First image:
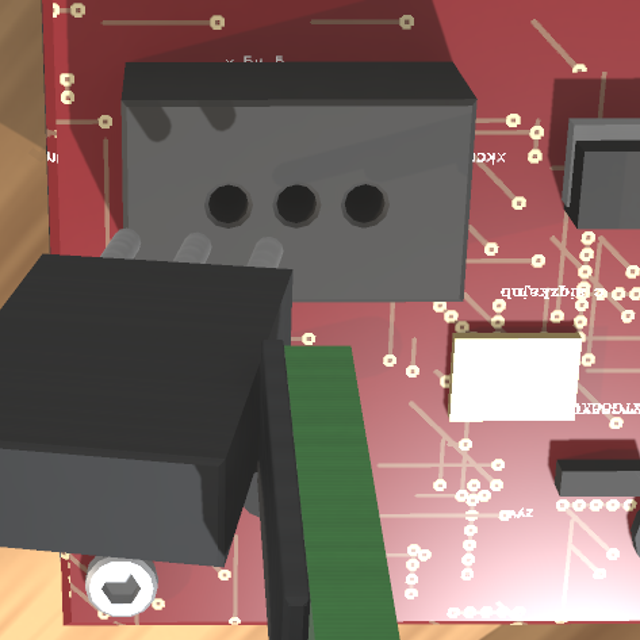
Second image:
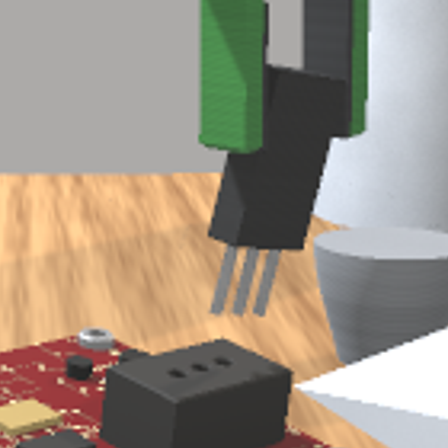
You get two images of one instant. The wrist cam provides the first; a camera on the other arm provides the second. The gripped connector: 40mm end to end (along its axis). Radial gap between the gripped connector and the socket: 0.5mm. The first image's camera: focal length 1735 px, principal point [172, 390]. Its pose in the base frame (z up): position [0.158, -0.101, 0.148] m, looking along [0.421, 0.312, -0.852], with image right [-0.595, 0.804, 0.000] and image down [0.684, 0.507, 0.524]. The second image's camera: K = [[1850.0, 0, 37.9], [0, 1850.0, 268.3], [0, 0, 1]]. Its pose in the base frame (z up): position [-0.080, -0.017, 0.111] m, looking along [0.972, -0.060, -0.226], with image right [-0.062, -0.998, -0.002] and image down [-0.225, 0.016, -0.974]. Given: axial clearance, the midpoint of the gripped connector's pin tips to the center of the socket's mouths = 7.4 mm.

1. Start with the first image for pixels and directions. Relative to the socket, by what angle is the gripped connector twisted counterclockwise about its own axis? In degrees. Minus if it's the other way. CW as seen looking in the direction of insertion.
0
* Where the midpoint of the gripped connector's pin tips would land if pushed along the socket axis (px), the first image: [196, 213]
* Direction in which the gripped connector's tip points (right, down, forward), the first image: [0.18, -0.40, 0.90]
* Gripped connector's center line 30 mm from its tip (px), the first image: [105, 423]
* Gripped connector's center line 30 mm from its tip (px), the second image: [284, 130]
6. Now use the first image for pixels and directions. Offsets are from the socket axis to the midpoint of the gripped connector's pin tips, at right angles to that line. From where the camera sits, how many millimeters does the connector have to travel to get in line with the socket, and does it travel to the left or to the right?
7.5 mm, to the right
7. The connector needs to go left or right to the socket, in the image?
Right
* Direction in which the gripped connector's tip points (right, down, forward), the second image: [-0.22, 0.95, 0.20]
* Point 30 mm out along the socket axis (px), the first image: [330, 360]
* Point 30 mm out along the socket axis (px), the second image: [224, 184]
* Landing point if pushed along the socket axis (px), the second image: [231, 357]
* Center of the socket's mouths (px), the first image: [296, 205]
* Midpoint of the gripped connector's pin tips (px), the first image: [197, 245]
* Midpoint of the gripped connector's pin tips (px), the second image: [237, 314]
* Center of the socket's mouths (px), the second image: [201, 367]
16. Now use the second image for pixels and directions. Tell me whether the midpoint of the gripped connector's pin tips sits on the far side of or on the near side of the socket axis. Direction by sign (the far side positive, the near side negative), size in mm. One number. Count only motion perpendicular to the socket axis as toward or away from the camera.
+6.0
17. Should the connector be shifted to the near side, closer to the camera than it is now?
Yes
